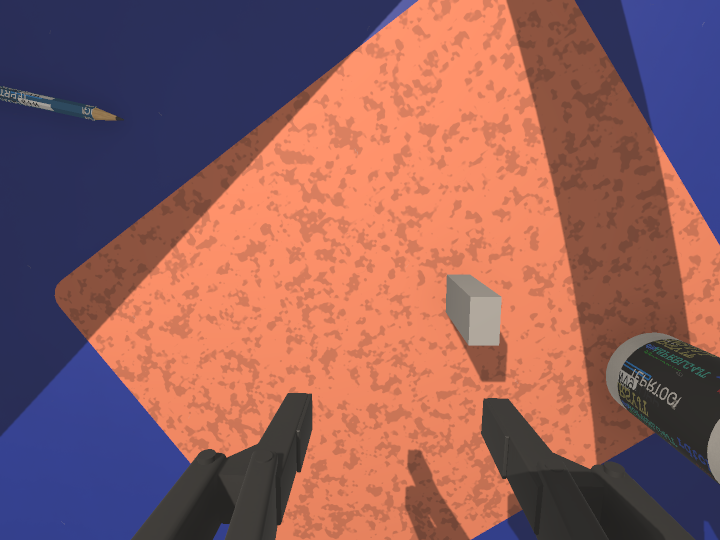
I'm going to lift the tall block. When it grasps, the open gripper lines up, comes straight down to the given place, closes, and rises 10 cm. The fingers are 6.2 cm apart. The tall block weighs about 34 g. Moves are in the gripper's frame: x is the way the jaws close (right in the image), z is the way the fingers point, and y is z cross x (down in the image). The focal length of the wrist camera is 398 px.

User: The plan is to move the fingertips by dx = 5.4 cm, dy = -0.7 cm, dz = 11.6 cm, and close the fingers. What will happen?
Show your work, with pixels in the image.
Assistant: Open fingertips: (422, 312) and (518, 314)
Their height above the table: 4.4 cm
Way in: clear.
The fingers overlap it by 2.9 cm from their tips.
Width at the pads: 1.7 cm
Once gripped, the pads press on it head-on.
Weight: about 34 g
Center of mass: (469, 305), 0.3 cm horizontally from the middle of where it's gripped
The pads can hold that.
Answer: It's held firmly, and lifts cleanly.

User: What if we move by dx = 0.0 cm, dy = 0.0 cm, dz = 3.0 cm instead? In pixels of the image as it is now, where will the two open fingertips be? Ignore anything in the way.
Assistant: (322, 376) and (463, 379)

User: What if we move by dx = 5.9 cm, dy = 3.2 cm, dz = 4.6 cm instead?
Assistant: (446, 427) and (573, 431)

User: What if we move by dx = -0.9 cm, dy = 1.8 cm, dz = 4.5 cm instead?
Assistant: (308, 398) and (436, 401)

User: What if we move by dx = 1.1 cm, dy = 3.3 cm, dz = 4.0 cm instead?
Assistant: (348, 433) and (478, 436)

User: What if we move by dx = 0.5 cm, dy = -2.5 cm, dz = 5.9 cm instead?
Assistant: (339, 305) and (463, 308)

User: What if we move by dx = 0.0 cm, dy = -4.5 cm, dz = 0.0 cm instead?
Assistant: (311, 293) and (489, 296)

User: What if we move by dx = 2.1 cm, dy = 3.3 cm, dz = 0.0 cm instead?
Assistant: (368, 494) and (533, 499)
